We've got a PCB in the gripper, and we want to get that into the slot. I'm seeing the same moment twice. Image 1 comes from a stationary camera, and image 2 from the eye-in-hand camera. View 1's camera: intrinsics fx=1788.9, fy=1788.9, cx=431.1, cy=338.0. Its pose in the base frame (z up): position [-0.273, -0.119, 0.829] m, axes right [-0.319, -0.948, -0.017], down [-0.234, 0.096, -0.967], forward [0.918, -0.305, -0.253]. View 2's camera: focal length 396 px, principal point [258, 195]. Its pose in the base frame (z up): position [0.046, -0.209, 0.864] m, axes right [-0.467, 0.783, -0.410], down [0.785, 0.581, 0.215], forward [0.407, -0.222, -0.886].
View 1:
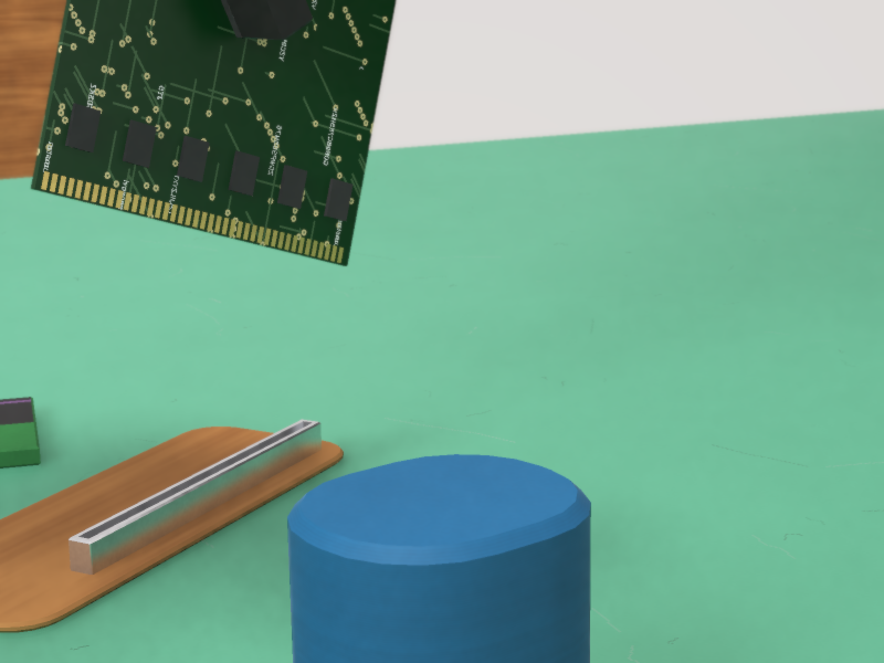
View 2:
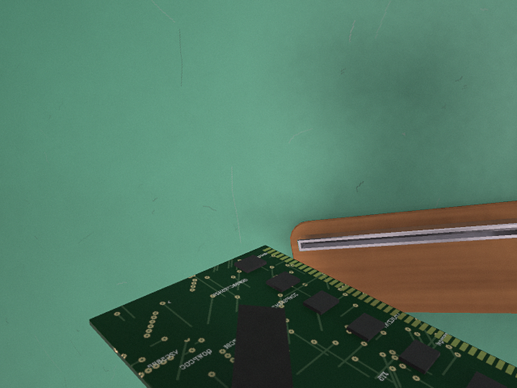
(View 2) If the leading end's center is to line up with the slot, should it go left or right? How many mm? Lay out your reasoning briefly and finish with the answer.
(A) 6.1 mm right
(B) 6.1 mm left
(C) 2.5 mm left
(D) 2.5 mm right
Leading end at [371, 298], slot at [398, 239]
Gap along the axis ≈ 54.4 mm
Pushed straight in, it lands at [391, 239]
Its miss has a component of 6.4 px left
Scale that way ≈ 2.58 px/mm
Offset = 6.4 / 2.58 = 2.5 mm
Answer: D
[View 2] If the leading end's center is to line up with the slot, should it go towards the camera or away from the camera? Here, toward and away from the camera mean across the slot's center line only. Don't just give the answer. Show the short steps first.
View 2: leading end at [371, 298], slot at [398, 239]
View 1: leading end at [200, 230], slot at [206, 474]
Let g be the gap along the axis, d the offset away from view 2's camera, and s the offset to the right in view 2
s ≈ -2.5 mm
In view 2 it looks 19.0 mm out along the axis: 0.33 g + 0.94 d + 0.02 s = 19.0
In view 1 it looks 52.3 mm out along the axis: 0.95 g + 0.28 d - 0.16 s = 52.3
Solving: g = 54.3 mm, d = 1.2 mm
Answer: towards
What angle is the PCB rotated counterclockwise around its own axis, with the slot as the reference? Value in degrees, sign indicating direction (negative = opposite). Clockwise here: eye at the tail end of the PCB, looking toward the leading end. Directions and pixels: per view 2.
-19
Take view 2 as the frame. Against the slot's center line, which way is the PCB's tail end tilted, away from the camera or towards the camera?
away
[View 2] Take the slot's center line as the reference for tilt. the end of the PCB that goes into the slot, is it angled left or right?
right
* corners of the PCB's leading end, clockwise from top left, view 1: [38, 191], [43, 191], [341, 265], [336, 264]
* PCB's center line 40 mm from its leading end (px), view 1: [234, 49]
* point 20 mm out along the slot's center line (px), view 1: [201, 387]
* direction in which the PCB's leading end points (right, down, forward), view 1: [-0.18, 0.98, -0.04]
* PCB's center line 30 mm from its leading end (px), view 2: [308, 346]
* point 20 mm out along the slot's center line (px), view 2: [393, 256]
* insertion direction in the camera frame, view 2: [0.41, -0.22, 0.89]
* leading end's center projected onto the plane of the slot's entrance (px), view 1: [212, 470]
